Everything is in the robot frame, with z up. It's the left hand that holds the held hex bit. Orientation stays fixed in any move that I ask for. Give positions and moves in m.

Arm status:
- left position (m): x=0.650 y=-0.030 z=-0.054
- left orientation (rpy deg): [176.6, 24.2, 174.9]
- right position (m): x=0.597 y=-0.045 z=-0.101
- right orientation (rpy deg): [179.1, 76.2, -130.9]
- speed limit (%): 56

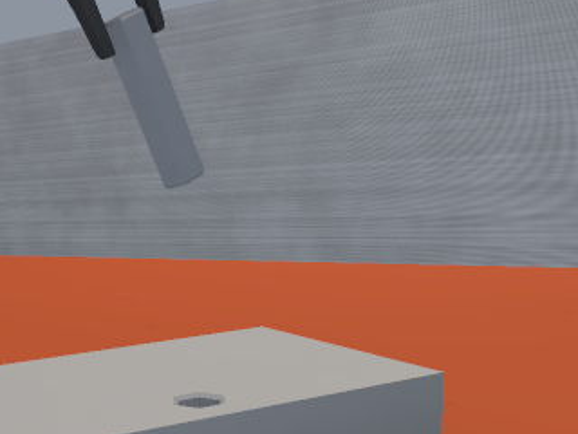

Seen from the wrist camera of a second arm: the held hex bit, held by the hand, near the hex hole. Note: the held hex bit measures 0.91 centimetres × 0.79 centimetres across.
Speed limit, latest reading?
56%

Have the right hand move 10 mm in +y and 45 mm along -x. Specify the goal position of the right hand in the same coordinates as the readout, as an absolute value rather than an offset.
x=0.552 y=-0.035 z=-0.101
